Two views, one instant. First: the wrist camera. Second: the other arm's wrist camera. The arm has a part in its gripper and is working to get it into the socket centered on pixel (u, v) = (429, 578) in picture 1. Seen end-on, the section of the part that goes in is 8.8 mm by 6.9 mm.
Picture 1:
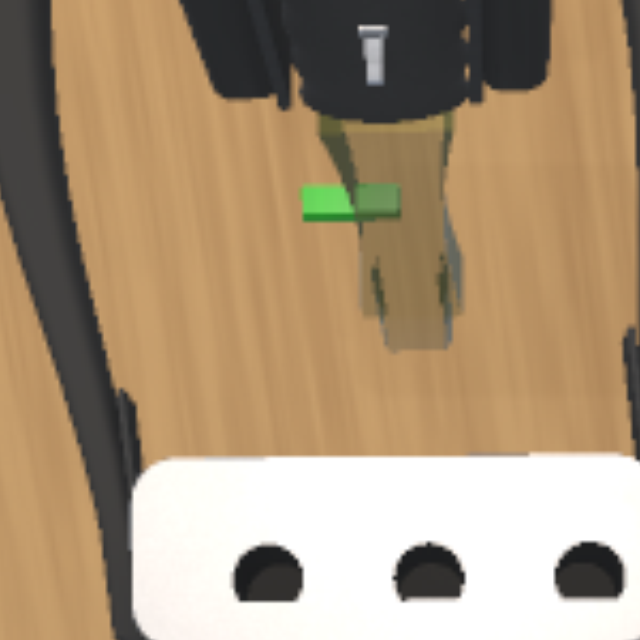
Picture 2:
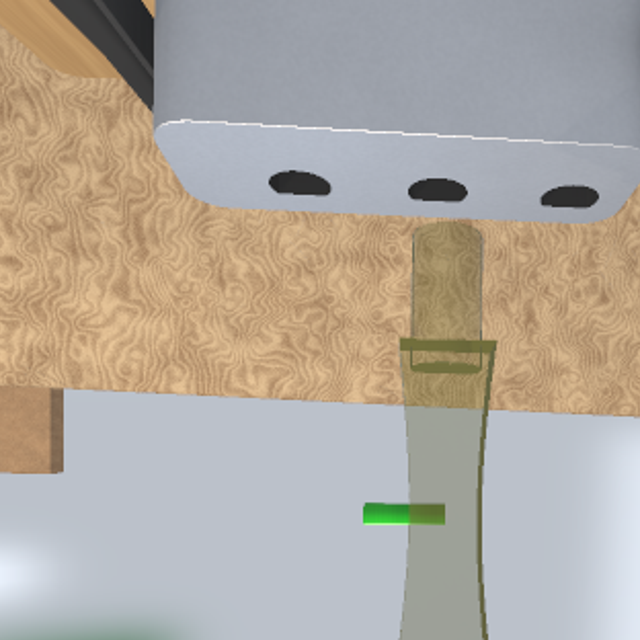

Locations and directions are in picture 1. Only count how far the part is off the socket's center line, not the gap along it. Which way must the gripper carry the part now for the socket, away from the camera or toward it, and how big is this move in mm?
Toward the camera, 27 mm.
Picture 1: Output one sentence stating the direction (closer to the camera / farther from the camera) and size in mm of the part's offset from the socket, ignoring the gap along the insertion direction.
The part is 27 mm farther from the camera.
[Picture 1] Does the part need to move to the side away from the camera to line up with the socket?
No
